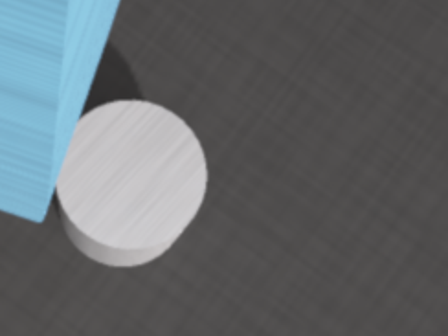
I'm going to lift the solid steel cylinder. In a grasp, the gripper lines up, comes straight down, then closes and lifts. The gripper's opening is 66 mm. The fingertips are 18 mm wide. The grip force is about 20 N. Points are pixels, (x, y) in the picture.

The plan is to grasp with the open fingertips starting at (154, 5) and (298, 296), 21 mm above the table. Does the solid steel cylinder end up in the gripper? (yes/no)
no
